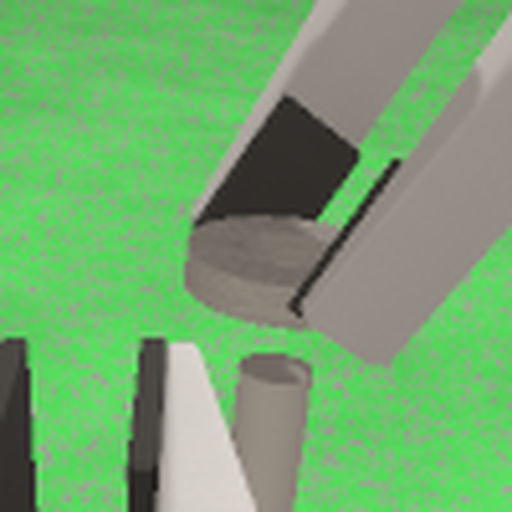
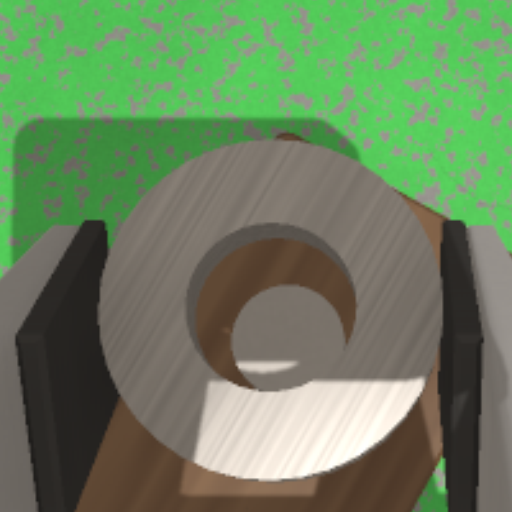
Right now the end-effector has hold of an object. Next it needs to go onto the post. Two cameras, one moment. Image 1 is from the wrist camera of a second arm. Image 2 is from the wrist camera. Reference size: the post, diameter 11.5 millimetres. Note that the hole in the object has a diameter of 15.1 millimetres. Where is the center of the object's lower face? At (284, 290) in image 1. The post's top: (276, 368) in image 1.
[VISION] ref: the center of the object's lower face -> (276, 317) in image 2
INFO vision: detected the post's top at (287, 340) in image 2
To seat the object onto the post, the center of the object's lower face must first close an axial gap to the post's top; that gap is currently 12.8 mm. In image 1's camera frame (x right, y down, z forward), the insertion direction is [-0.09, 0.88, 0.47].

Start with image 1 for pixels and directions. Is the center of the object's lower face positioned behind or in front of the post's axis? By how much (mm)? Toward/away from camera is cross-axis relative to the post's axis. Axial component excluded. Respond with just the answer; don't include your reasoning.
0.2 mm in front
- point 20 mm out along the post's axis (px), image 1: (292, 244)
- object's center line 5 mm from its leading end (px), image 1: (288, 258)
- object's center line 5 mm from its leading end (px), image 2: (272, 308)
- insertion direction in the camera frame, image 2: [0.00, 0.15, 0.99]
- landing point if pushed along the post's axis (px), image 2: (286, 337)
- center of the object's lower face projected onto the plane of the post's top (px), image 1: (274, 368)
